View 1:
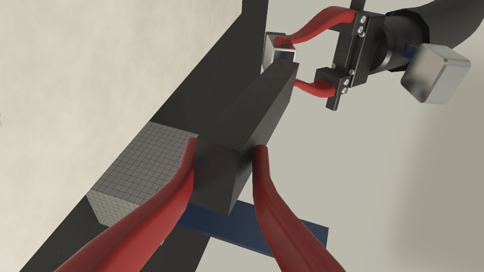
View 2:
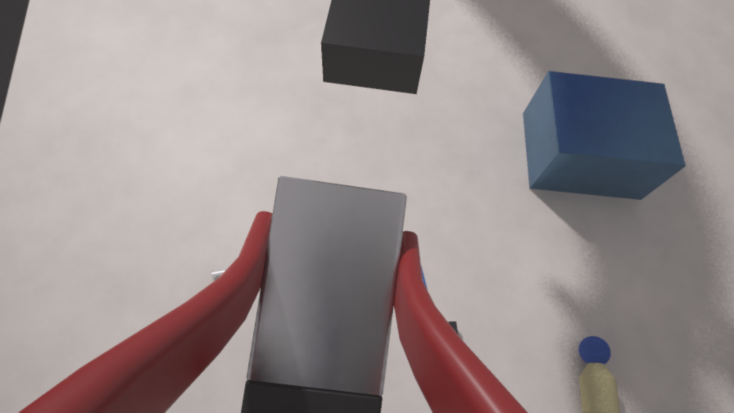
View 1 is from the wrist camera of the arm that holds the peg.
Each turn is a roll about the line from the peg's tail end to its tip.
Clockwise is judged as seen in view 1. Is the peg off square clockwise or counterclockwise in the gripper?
Clockwise

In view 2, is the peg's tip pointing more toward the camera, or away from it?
Toward
